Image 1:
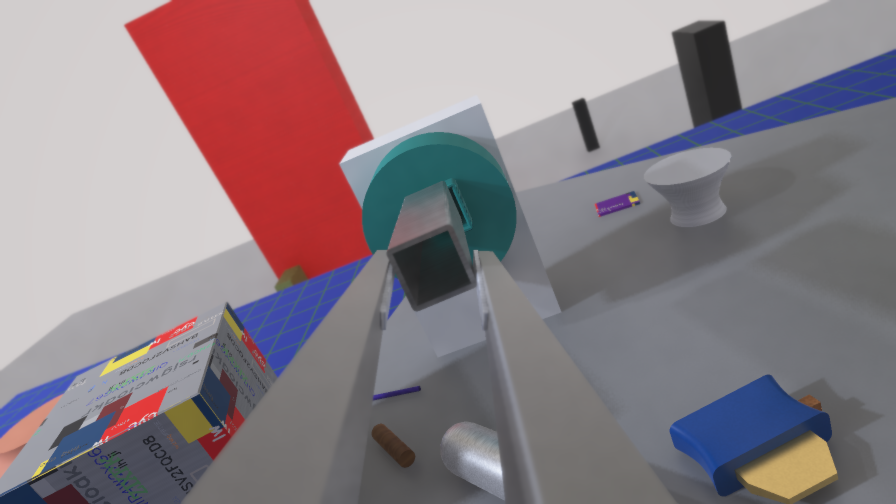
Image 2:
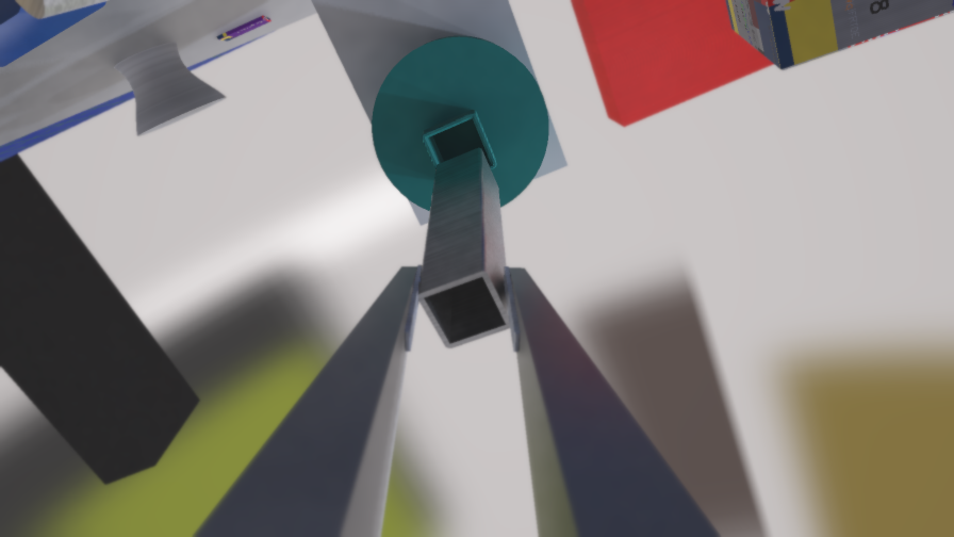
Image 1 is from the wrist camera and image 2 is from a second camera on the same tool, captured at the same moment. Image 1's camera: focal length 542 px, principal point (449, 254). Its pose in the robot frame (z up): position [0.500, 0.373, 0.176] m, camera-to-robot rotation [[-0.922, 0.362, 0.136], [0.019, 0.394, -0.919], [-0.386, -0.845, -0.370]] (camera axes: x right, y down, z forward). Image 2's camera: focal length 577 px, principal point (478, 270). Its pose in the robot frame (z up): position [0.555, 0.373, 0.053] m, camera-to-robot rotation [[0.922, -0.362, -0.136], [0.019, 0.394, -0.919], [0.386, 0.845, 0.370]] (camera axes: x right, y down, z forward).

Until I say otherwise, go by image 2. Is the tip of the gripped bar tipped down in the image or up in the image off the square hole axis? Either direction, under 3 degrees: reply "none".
Up

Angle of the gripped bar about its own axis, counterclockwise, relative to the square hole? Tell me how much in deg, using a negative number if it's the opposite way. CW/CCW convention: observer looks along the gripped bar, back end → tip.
0.3

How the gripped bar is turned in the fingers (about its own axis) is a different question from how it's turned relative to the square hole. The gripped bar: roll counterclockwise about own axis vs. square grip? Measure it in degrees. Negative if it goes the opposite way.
24.3

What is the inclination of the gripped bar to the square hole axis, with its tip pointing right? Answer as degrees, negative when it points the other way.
0.5

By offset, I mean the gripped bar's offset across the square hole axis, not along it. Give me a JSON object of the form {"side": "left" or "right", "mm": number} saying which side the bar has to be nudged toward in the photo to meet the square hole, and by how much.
{"side": "left", "mm": 3.3}

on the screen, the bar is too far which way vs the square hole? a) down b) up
a

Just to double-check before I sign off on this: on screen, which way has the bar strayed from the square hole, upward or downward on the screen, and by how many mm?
Downward, 7.9 mm
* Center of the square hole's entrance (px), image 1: (440, 215)
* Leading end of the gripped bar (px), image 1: (432, 209)
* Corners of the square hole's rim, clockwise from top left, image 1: (411, 205), (451, 188), (468, 226), (429, 242)
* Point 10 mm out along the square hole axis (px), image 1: (440, 223)
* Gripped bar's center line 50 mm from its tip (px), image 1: (432, 234)
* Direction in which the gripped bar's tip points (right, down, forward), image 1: [-0.03, -0.26, 0.97]
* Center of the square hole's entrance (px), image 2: (459, 151)
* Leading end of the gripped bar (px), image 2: (467, 177)
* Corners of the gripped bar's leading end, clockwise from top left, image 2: (434, 165), (480, 146), (499, 189), (455, 207)
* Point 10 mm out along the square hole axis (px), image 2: (459, 156)
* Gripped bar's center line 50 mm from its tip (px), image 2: (466, 235)
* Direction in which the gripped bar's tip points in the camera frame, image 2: [-0.01, -0.52, 0.85]
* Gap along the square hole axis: 13.8 mm
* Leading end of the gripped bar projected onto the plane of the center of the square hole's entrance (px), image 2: (467, 169)
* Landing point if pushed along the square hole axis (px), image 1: (433, 199)

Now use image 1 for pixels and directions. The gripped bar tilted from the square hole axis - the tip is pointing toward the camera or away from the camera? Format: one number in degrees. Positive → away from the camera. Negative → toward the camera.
8.2

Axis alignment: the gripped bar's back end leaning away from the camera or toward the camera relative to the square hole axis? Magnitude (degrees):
Toward, 8.2 degrees

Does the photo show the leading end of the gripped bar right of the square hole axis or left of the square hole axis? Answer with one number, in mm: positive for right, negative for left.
-3.5

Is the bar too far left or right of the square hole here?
left
